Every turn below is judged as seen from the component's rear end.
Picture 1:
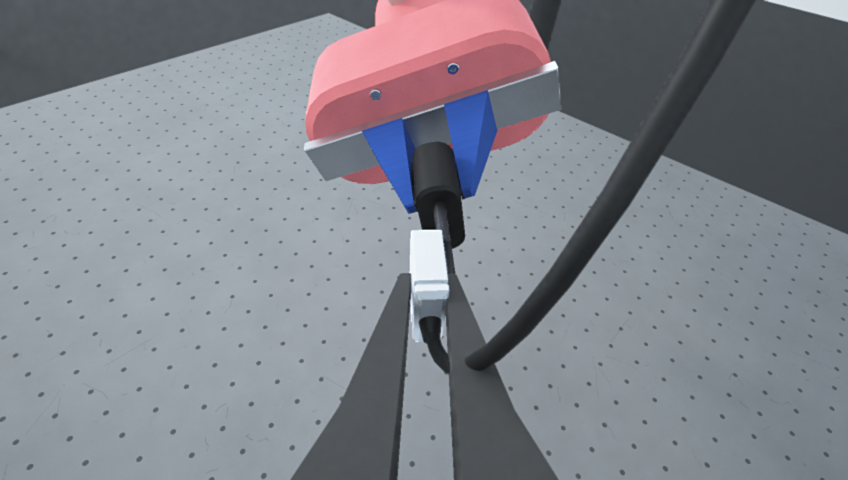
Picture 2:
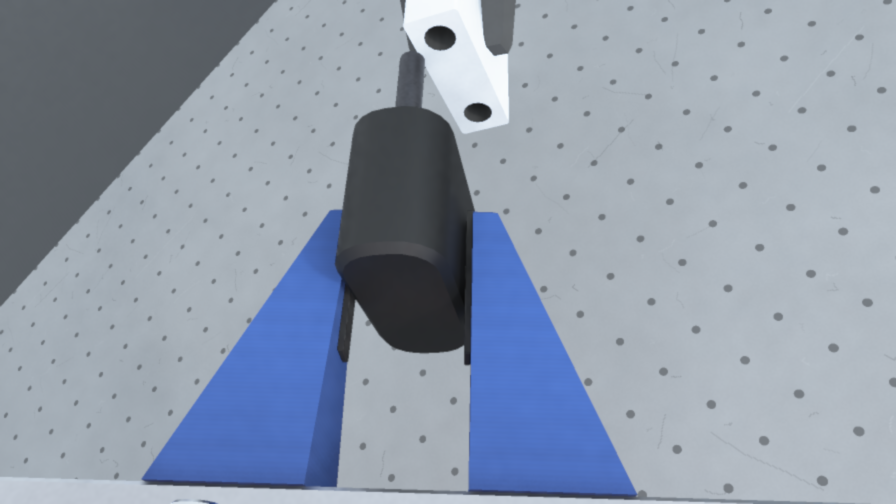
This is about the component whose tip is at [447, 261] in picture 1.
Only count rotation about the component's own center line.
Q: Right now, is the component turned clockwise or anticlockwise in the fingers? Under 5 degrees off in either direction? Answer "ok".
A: anticlockwise
